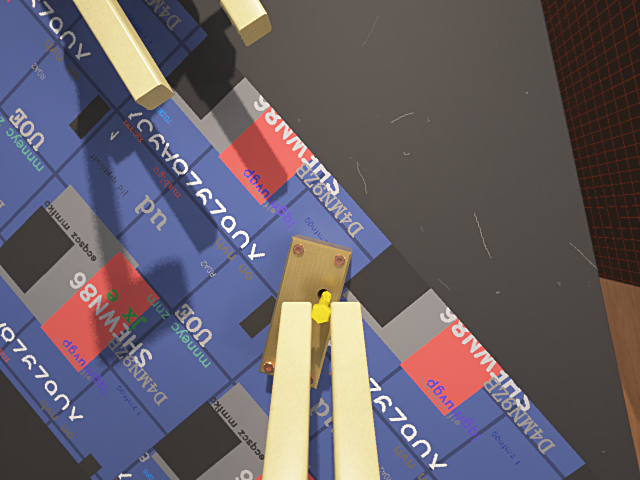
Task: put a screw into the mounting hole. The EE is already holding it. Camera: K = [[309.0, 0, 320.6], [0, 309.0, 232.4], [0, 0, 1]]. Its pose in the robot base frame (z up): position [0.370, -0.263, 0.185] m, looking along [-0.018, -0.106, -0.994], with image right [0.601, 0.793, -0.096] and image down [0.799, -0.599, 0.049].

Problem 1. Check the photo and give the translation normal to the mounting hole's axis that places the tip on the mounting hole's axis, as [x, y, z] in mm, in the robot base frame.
[-1.2, -1.2, 0.0]

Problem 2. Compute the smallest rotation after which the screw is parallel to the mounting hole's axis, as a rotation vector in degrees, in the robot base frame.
[0, 0, 0]

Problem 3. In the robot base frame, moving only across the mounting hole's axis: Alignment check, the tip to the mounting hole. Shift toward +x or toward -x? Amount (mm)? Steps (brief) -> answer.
Move to the right ≈ -1.7 mm, along [0.82, 0.57, 0.00]
Move away from the viewer ≈ 0.3 mm, along [0.57, -0.82, 0.00]
x: -1.7 × 0.82 + 0.3 × 0.57 = -1.2 mm
Answer: 1.2 mm -x

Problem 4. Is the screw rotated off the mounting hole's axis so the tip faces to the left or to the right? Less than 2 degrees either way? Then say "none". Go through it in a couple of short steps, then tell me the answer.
Tip at [326, 295]
30 mm back along its center line: [320, 313]
If it were straight, that would be at [320, 313]
The difference has a component of 0.0 px to the left
At about 2.33 px/mm, that's 0.0 / 2.33 = 0.0 mm
Its rear end leans asin(0.0 / 30) = 0° that way
Answer: none
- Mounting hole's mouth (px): [323, 294]
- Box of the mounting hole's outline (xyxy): [317, 289, 329, 300]
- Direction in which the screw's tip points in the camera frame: [0.10, -0.05, 0.99]
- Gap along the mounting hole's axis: 1.1 mm
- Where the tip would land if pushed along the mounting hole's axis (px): [326, 295]
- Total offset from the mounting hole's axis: 1.7 mm
